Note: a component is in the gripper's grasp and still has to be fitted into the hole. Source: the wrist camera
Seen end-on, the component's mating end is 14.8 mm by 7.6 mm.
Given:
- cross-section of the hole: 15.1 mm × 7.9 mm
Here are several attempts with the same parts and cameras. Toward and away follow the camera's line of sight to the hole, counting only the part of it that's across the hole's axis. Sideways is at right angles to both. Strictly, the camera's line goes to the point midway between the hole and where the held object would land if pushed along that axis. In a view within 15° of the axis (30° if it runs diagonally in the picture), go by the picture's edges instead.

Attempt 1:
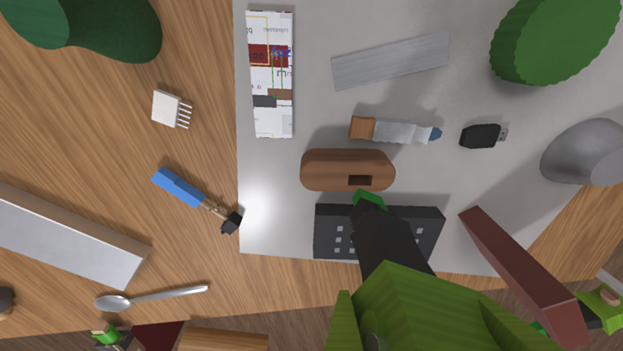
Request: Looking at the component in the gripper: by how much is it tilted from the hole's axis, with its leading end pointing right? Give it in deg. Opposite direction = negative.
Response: 0
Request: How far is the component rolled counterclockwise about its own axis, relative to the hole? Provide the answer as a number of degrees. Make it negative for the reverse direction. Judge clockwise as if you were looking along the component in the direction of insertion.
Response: -24
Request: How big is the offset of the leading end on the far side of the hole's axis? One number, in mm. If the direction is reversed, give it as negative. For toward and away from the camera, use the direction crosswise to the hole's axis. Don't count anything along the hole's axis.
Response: 0.0
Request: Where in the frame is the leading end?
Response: (366, 197)

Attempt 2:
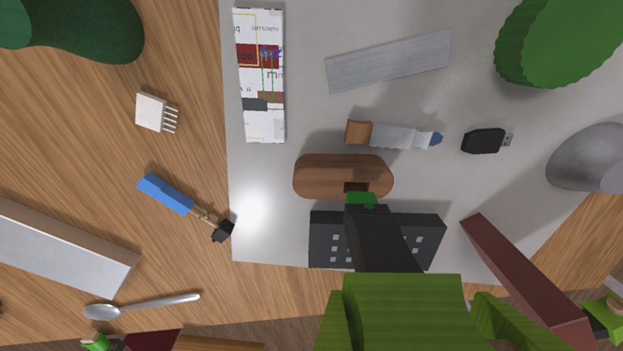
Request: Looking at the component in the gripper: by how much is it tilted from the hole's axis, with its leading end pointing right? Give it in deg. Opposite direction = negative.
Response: 0
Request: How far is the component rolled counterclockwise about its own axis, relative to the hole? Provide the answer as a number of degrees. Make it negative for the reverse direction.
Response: 0
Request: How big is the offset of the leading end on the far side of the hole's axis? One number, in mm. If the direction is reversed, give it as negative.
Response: 0.0
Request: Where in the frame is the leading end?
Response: (359, 196)

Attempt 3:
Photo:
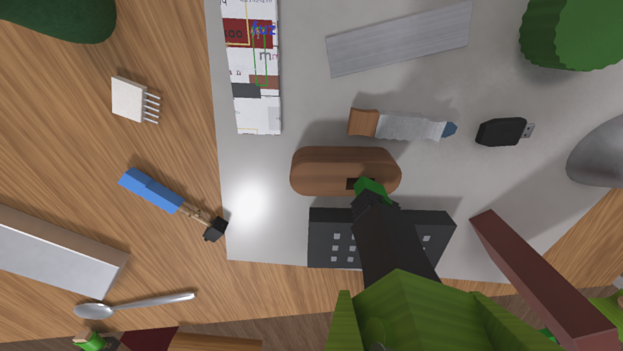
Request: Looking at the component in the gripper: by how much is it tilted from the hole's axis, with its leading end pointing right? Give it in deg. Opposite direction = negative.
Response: 2
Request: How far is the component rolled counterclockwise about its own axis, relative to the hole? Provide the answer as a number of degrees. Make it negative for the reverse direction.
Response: -29
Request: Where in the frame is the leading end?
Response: (368, 184)

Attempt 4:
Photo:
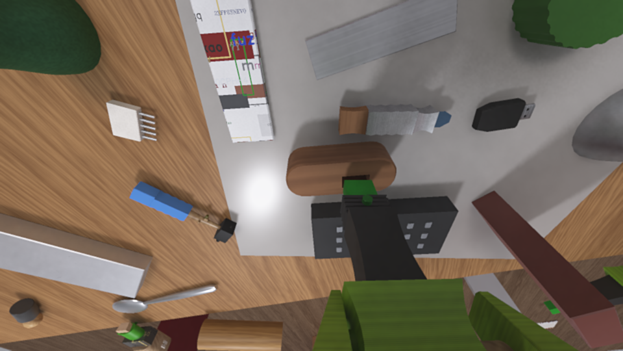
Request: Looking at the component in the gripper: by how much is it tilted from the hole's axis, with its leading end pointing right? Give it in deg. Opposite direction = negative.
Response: -1
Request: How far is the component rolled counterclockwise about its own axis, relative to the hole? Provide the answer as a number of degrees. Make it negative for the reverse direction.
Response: -6
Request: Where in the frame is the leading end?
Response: (356, 185)
